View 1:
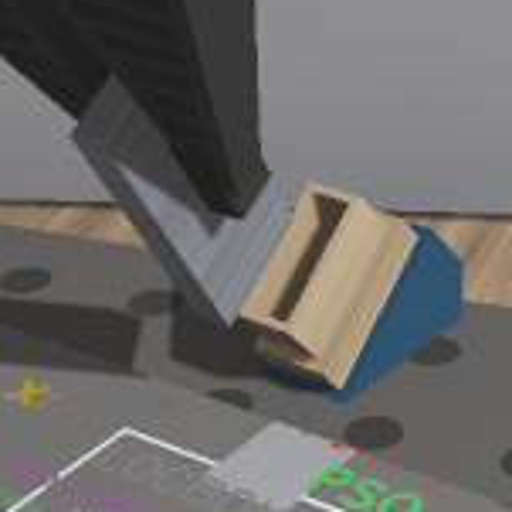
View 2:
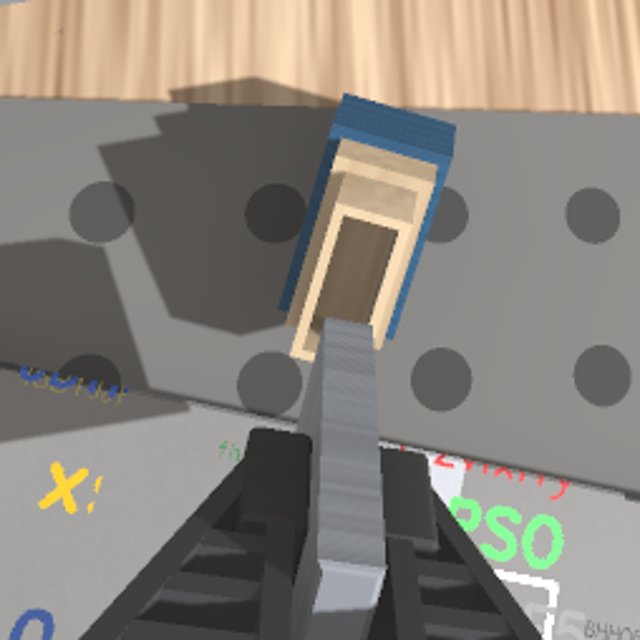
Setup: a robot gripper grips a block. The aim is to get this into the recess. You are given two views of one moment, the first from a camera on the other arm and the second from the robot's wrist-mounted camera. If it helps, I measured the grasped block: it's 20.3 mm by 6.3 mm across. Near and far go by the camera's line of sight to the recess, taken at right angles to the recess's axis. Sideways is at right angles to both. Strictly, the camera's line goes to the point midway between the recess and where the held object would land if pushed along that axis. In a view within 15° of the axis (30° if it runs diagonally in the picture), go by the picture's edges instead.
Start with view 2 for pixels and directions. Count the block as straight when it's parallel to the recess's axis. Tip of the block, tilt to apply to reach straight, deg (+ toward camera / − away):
7°
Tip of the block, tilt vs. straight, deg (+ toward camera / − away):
-7°
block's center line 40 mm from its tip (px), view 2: (326, 586)
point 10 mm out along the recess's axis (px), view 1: (271, 228)
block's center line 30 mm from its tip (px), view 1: (179, 164)
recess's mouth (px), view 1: (299, 255)
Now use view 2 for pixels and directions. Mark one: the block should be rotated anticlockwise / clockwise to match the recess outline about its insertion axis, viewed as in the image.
clockwise
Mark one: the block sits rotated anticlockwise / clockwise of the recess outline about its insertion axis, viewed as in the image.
anticlockwise
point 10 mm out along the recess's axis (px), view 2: (340, 328)
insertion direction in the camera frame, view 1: [0.35, 0.52, 0.78]
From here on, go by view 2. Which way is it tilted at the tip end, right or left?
left
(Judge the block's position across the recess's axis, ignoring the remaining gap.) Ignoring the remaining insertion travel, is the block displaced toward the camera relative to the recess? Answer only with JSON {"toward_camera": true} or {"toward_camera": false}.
{"toward_camera": false}
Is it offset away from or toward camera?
Away
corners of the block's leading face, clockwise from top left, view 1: (264, 214), (289, 222), (229, 324), (204, 314)
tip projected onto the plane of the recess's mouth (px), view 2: (342, 339)
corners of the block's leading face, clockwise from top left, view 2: (329, 320), (366, 327), (331, 456), (295, 450)
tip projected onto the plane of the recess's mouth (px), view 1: (282, 300)
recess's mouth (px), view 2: (350, 291)
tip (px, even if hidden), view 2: (330, 389)
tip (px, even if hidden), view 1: (247, 268)
